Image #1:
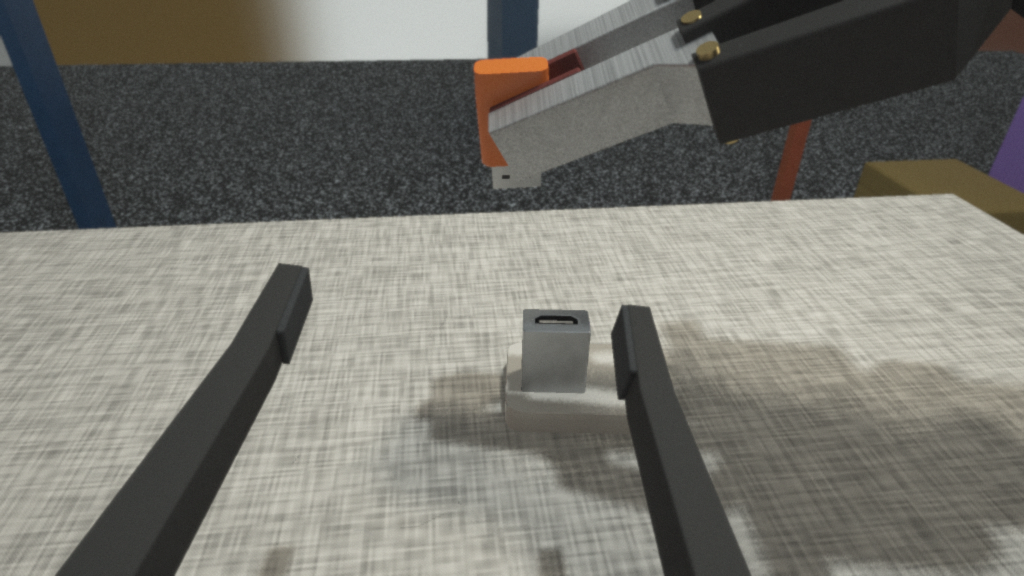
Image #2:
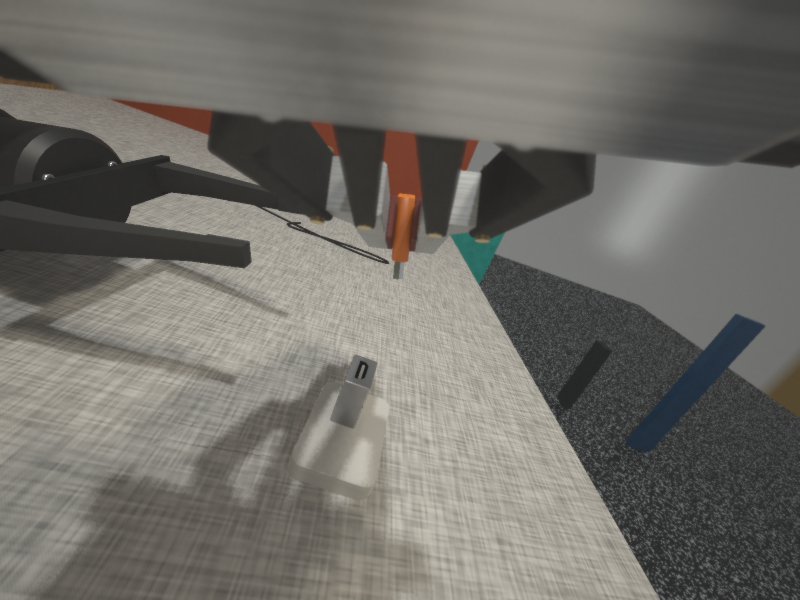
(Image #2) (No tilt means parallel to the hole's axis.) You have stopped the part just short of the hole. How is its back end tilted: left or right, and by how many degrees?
Left, 14°

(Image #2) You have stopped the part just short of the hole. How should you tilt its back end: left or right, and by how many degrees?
Right, 14°

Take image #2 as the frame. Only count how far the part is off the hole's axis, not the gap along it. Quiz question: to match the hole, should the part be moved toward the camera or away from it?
Toward it

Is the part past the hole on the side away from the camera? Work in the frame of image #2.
Yes

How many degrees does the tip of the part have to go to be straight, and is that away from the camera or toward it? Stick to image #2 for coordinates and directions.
3°, away from the camera
